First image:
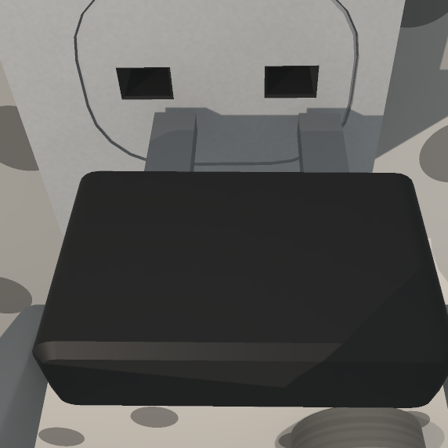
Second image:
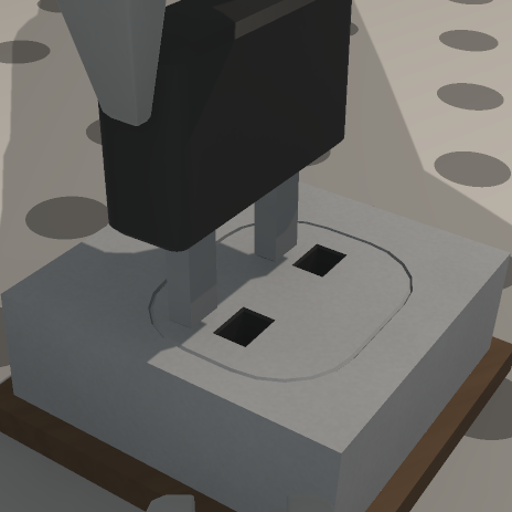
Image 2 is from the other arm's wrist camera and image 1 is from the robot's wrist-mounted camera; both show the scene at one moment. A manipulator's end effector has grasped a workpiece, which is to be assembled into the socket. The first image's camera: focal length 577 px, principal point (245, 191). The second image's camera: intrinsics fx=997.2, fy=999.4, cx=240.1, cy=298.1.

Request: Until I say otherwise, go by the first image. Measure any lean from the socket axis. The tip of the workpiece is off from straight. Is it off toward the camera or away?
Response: toward
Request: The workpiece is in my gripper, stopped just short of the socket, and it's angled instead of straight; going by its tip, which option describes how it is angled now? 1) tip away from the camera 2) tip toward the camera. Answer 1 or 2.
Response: 2
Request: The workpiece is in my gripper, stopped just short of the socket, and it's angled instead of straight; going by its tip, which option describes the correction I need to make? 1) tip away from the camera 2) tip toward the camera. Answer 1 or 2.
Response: 1
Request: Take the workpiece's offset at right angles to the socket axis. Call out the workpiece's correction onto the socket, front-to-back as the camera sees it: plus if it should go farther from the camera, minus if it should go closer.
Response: -6 mm
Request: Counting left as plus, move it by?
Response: 5 mm
